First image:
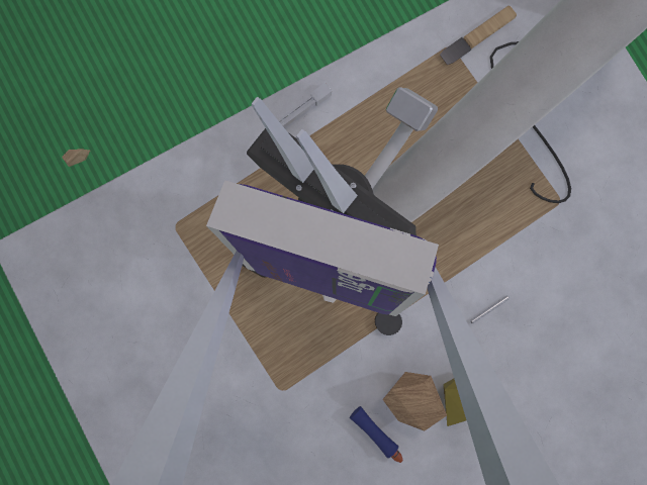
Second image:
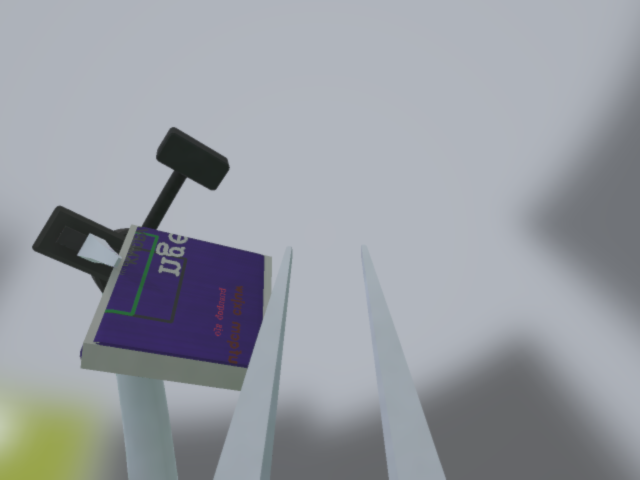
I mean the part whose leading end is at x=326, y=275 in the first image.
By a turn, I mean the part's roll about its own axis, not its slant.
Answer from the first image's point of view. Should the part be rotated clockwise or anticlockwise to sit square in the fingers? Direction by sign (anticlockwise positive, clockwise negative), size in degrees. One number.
18.7
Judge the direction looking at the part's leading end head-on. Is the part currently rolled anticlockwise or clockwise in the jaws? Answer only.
Anticlockwise
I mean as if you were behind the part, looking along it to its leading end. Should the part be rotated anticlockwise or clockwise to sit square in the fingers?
Anticlockwise
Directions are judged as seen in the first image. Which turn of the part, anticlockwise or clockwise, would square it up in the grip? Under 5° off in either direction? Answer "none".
Anticlockwise
